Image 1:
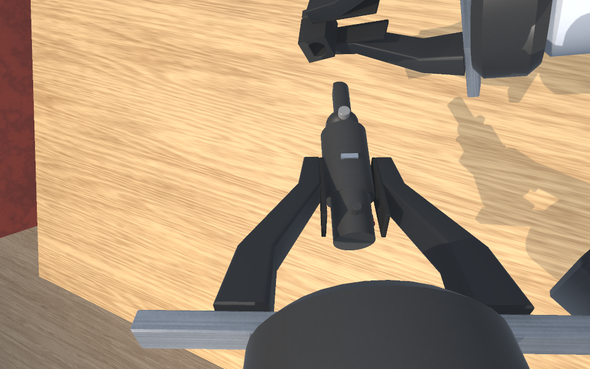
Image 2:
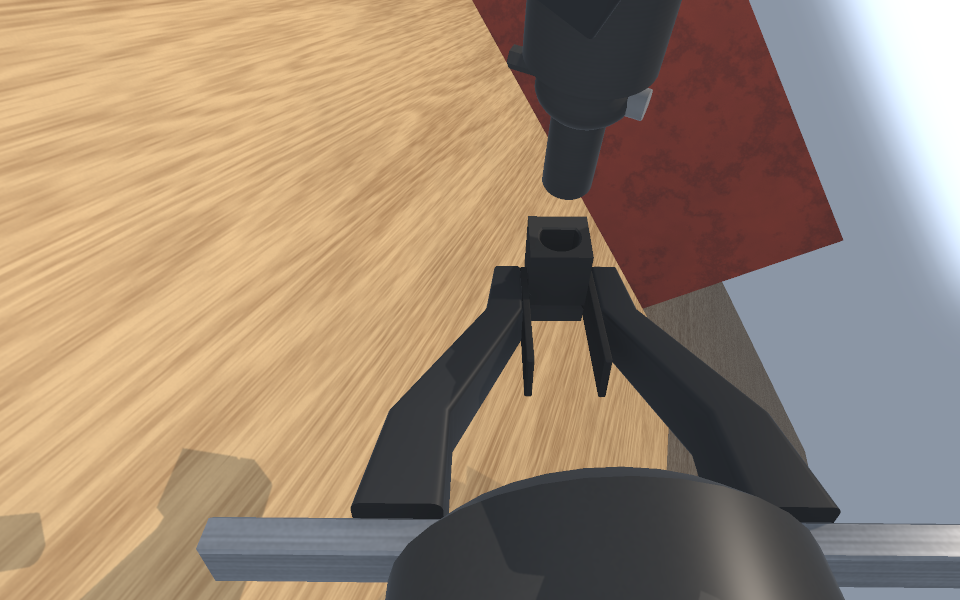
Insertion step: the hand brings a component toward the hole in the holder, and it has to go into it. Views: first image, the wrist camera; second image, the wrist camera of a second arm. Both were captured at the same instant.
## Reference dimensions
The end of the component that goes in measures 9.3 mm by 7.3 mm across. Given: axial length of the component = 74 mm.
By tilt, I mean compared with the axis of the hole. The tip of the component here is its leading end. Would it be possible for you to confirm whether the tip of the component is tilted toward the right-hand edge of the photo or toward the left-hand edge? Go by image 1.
It is tilted toward the left-hand edge.
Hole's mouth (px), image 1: (316, 50)
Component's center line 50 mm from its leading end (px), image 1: (348, 183)
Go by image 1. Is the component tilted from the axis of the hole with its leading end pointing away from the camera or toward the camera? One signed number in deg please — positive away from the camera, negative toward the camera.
4.8
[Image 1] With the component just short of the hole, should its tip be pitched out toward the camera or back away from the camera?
Out toward the camera
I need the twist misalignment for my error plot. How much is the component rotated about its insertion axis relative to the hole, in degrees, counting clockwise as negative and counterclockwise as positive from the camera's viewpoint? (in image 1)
-24.8°
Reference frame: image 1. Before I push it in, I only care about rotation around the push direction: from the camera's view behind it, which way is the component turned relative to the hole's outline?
Clockwise
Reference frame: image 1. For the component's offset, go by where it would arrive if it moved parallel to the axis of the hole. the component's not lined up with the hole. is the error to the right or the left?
to the right
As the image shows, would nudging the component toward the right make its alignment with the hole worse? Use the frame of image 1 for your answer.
Yes
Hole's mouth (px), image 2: (559, 236)
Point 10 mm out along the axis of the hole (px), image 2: (564, 202)
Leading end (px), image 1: (338, 88)
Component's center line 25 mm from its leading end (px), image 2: (589, 65)
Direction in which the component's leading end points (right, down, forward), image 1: [-0.03, -0.89, 0.46]
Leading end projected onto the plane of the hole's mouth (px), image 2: (554, 274)
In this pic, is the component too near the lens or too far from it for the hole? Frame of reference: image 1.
Too near
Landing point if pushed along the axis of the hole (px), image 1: (341, 47)
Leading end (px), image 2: (566, 182)
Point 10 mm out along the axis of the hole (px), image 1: (314, 65)
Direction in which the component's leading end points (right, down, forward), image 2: [-0.02, 0.54, 0.84]
